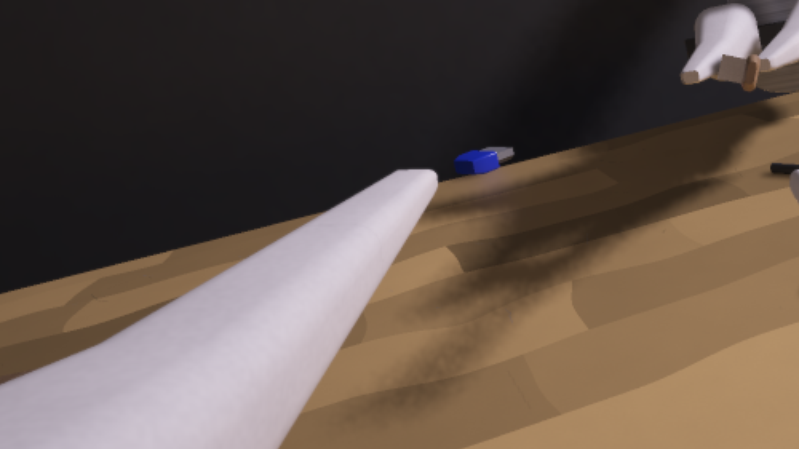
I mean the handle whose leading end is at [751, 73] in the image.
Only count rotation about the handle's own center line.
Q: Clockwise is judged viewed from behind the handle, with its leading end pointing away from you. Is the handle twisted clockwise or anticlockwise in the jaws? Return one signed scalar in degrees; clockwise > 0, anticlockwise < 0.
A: -21
